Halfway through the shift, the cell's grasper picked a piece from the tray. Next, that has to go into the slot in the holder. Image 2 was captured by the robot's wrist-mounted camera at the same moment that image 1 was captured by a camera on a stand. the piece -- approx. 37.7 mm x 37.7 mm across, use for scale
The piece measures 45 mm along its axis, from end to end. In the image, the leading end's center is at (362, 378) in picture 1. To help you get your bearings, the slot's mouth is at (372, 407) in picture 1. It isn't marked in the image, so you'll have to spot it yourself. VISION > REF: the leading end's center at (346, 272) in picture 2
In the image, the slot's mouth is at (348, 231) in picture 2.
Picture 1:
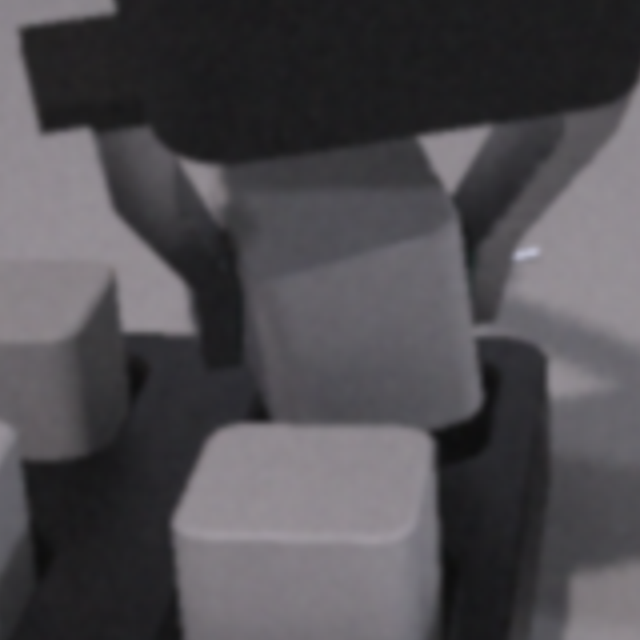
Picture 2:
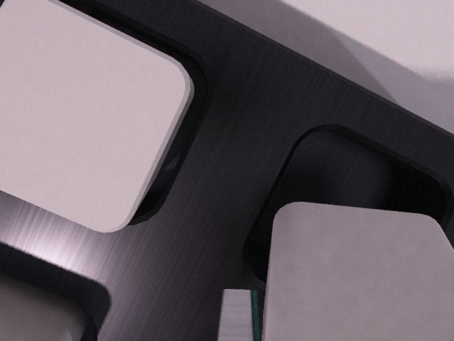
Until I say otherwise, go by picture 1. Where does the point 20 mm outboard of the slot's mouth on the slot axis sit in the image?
(367, 311)

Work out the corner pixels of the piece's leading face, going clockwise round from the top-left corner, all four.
(247, 344), (425, 291), (484, 413), (295, 470)

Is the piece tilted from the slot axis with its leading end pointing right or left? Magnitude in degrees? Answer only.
right, 5°

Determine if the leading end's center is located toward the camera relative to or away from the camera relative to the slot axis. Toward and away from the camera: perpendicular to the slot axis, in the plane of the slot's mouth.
toward

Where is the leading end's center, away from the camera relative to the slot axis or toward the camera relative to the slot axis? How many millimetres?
toward, 8.0 mm

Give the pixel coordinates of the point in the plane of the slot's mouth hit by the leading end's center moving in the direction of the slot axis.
(365, 426)

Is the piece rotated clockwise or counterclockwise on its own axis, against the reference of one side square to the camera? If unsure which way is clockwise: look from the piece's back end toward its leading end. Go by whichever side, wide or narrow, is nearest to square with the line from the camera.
counterclockwise

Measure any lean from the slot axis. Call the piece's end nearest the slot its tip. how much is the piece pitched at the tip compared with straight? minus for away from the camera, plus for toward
-19°

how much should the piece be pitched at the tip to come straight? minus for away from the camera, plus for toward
+19°

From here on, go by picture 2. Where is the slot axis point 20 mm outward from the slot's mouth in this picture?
(378, 258)

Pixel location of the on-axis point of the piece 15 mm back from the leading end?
(354, 318)

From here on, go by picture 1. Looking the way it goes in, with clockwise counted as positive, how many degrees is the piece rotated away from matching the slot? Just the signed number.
-23

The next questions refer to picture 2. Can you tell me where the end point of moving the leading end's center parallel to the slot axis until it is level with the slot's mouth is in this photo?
(333, 257)
